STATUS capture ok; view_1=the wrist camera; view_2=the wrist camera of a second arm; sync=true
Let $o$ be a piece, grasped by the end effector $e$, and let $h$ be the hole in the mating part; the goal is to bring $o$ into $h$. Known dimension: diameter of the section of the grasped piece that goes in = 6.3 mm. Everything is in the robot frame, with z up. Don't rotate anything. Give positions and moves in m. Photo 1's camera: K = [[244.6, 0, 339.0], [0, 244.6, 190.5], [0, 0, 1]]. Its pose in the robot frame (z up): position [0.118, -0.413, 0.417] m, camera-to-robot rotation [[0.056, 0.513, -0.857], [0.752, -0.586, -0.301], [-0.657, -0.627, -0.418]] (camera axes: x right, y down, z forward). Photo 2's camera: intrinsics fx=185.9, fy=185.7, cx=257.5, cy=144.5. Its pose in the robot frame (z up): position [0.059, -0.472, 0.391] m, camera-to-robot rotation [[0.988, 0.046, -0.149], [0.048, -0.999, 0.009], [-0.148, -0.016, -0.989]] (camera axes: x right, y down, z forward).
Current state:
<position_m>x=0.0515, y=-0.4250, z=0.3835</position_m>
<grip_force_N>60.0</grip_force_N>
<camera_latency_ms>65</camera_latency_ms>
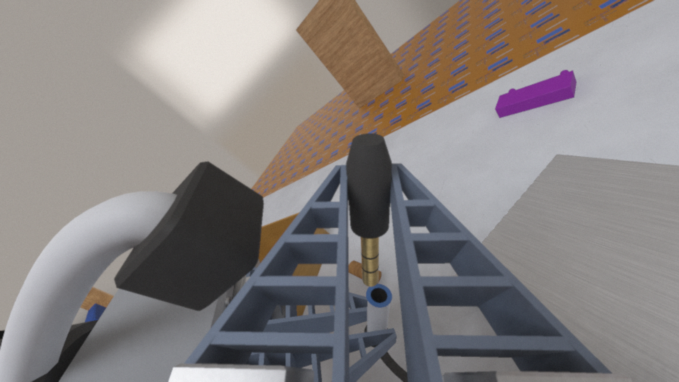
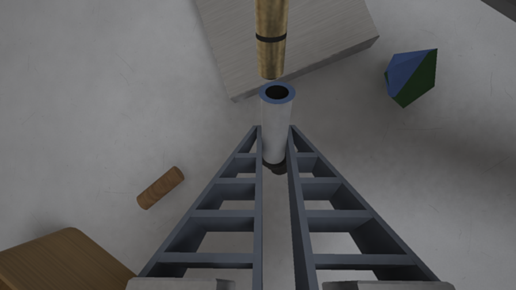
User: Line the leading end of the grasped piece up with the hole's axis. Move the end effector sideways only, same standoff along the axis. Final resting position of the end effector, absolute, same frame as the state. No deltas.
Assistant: x=0.0532, y=-0.4224, z=0.3814
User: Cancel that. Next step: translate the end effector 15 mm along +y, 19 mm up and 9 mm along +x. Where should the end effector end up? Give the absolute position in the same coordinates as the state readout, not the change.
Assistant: x=0.0605, y=-0.4100, z=0.4025
